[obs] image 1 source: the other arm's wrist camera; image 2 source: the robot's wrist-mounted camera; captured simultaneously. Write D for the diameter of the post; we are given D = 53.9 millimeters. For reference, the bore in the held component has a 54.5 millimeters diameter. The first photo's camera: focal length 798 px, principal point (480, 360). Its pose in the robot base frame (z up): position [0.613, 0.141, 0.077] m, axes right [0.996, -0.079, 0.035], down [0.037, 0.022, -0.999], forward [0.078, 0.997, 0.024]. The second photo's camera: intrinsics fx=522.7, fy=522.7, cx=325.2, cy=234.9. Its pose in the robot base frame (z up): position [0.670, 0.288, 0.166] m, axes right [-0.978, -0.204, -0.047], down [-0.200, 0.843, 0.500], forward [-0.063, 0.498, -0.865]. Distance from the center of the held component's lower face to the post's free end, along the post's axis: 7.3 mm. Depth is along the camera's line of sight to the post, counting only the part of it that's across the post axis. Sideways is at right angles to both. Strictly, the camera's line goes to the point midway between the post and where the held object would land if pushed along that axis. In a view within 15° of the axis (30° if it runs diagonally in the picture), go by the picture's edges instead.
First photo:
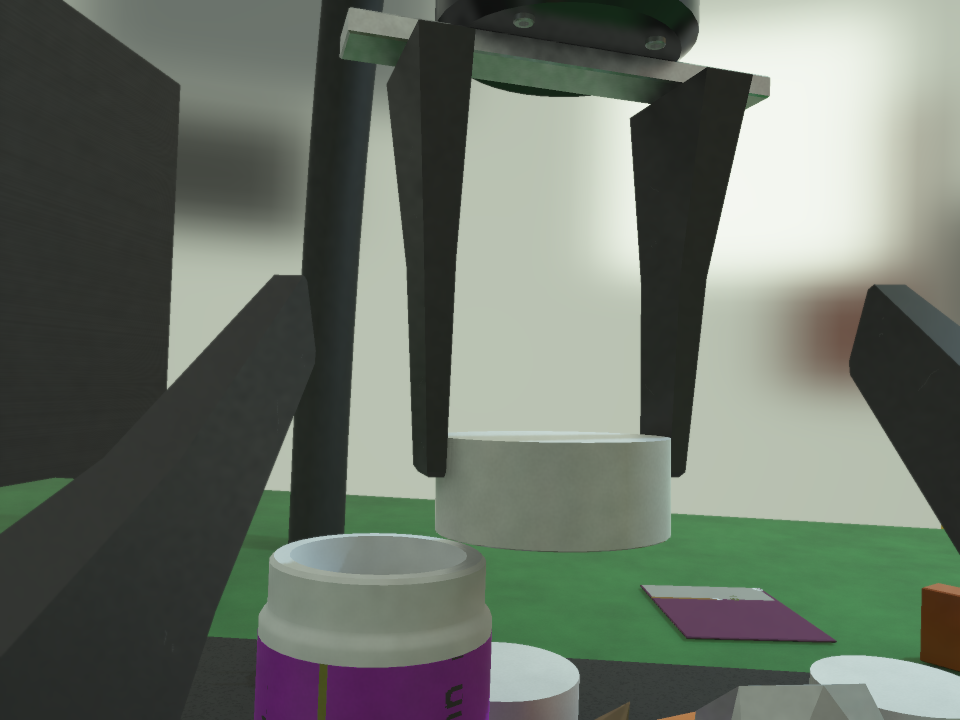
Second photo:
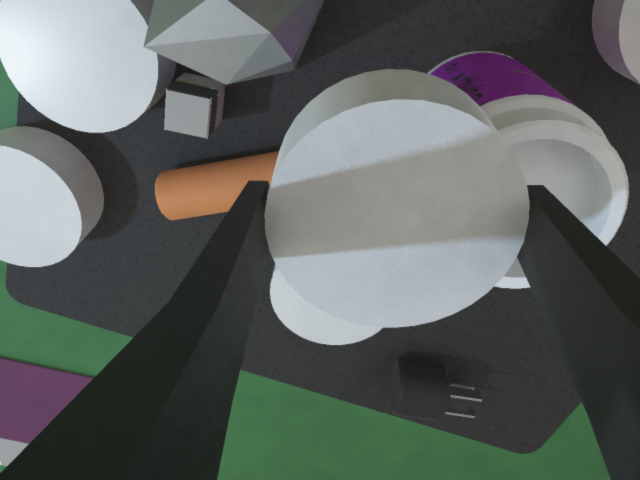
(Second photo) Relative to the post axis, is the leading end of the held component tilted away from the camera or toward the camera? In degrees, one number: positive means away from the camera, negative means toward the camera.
-2
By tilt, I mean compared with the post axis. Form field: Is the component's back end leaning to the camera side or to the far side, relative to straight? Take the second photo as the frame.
The back end leans 2° to the far side.
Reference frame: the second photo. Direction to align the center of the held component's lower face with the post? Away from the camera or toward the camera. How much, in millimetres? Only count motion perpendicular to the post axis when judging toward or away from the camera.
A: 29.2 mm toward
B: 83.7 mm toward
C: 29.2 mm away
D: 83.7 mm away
C
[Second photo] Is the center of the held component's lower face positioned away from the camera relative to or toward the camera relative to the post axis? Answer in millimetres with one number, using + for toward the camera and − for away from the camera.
29.2
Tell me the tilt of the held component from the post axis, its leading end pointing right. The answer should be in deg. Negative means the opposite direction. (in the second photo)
0
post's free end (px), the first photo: (379, 553)
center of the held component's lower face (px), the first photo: (551, 530)
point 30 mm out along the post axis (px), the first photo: (384, 434)
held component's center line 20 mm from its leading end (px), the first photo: (551, 450)
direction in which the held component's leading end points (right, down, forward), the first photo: [-0.01, 1.00, -0.05]
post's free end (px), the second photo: (529, 213)
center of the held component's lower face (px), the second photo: (387, 182)
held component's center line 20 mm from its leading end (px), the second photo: (393, 220)
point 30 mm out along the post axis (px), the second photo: (567, 272)
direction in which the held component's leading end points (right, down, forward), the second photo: [0.03, -0.52, 0.85]
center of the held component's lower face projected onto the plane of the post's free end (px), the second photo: (386, 171)
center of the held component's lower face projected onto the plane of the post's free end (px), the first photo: (550, 559)
